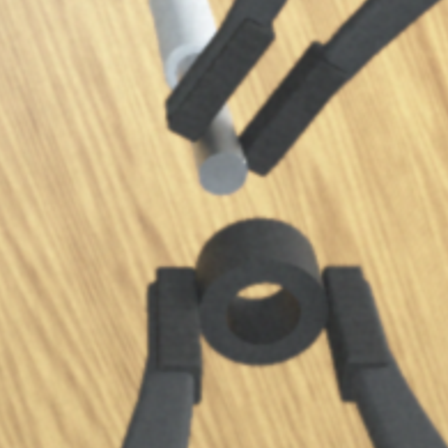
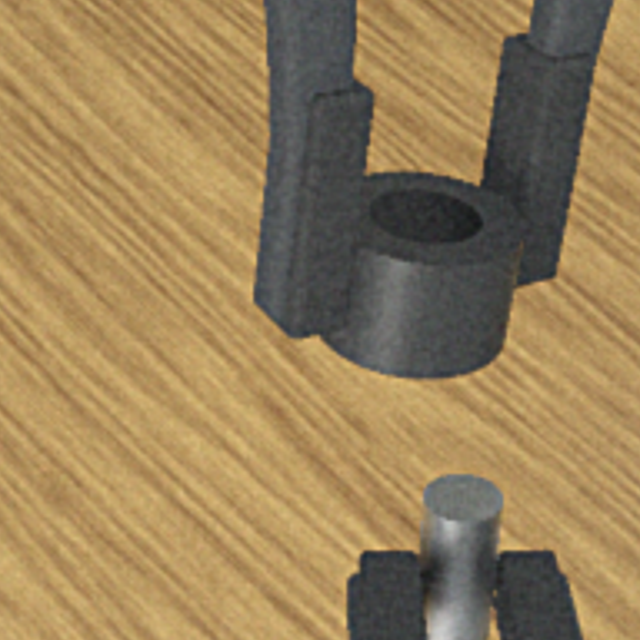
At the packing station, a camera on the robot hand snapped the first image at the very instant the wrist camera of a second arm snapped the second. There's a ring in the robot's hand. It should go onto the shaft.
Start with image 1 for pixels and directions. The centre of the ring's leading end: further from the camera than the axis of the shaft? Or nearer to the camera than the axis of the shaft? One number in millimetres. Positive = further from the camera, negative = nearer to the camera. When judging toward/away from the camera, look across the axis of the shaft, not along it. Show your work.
Image 1: leading end at (256, 269), shaft at (223, 174)
Image 2: leading end at (408, 328), shaft at (463, 497)
Let g be the gap along the axis, d the offset away from image 1's camera, and s the offset to the right in image 1
s ≈ 1.1 mm
In image 1 it looks 15.0 mm out along the axis: 0.52 g + 0.85 d = 15.0
In image 2 it looks 15.6 mm out along the axis: 0.8 g + 0.36 d - 0.49 s = 15.6
Solving: g = 16.9 mm, d = 7.3 mm
Answer: 7.3
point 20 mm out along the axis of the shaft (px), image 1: (241, 244)
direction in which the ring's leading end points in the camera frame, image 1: [-0.01, -0.32, 0.95]
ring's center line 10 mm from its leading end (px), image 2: (422, 236)
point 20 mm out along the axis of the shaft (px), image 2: (477, 325)
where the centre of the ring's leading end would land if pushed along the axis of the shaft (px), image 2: (400, 472)
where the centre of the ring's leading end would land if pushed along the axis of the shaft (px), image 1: (239, 209)
